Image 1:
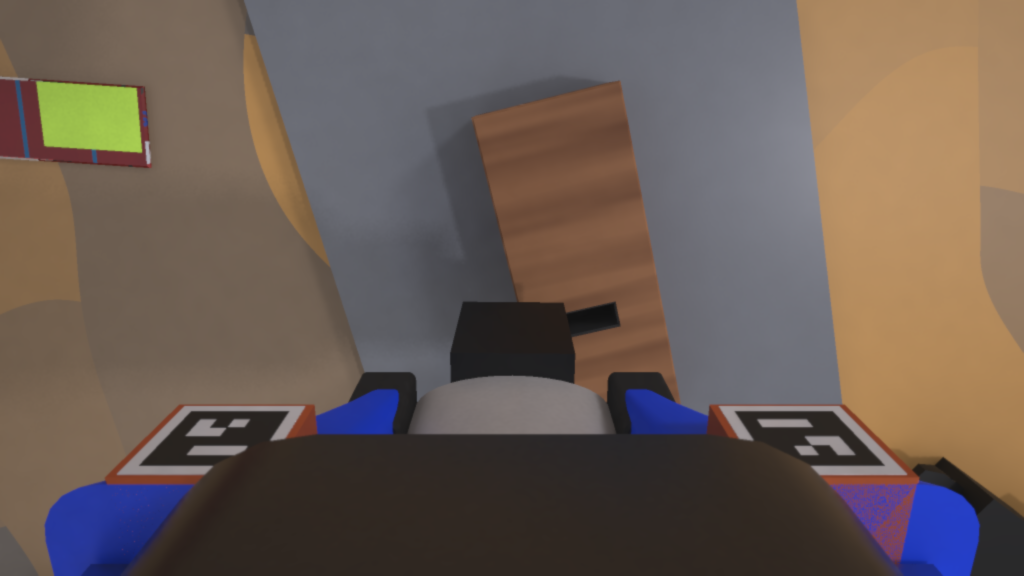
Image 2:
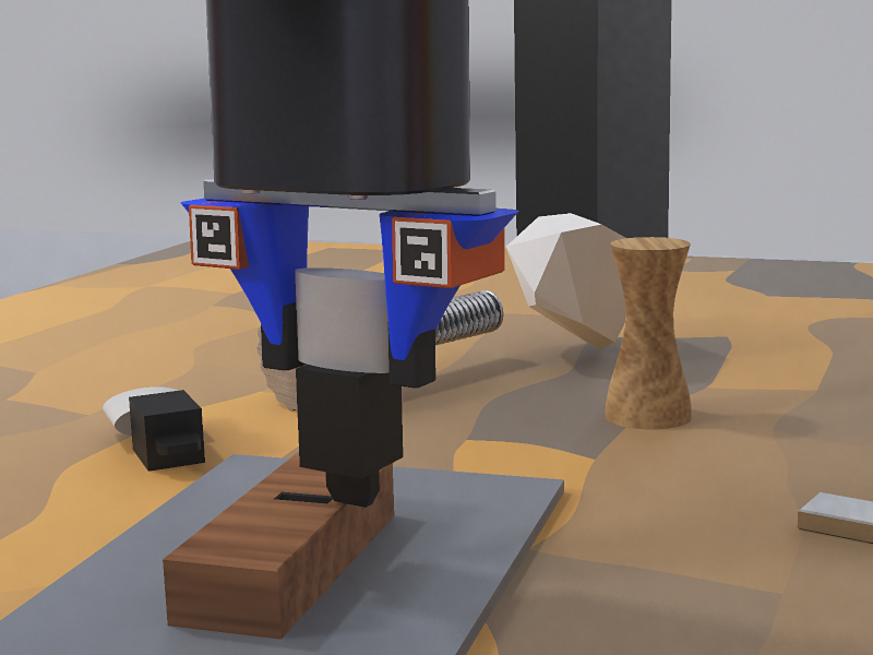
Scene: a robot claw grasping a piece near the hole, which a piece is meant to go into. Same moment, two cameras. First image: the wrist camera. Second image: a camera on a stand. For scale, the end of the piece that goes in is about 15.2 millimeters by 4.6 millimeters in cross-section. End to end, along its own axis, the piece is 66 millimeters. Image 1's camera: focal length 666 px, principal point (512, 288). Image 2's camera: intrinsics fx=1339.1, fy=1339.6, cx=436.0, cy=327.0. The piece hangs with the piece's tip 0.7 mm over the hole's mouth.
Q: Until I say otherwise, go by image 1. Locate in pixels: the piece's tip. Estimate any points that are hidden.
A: (513, 329)
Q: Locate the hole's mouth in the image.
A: (582, 322)
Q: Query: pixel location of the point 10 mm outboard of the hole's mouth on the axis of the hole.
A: (586, 337)
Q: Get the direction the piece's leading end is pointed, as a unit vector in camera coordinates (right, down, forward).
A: [0.00, -0.28, 0.96]
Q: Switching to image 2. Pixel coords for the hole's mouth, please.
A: (304, 497)
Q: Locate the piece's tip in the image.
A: (353, 502)
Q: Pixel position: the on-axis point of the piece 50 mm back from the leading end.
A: (347, 330)
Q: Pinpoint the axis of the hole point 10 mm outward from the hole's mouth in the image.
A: (302, 464)
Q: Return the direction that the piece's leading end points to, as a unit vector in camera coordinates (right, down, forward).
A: [0.02, 0.98, 0.22]
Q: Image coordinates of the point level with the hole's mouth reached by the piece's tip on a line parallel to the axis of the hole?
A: (353, 504)
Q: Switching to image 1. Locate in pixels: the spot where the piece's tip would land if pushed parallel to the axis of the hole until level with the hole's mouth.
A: (513, 328)
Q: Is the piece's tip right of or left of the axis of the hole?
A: Left
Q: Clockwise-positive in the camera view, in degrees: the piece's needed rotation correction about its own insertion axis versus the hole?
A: -14°
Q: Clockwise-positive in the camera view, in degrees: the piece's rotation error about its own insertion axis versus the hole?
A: 14°
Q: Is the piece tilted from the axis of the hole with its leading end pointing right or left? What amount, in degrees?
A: 0°
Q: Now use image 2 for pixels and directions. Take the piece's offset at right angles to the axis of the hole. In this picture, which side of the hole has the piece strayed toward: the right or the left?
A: It has strayed toward the right.
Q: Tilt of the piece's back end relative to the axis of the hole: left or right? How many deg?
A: 0°
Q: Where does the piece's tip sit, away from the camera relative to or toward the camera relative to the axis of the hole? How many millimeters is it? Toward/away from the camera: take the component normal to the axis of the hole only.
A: Toward, 8.1 mm
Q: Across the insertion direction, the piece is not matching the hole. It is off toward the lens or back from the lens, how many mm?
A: Toward the lens, 8.1 mm.
